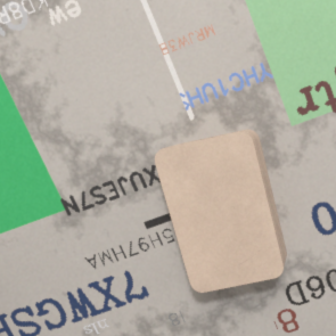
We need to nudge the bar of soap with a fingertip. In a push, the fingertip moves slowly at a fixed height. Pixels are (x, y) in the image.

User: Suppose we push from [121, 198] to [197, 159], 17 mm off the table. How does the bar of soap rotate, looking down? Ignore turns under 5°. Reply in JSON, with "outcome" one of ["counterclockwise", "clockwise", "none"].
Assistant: {"outcome": "clockwise"}
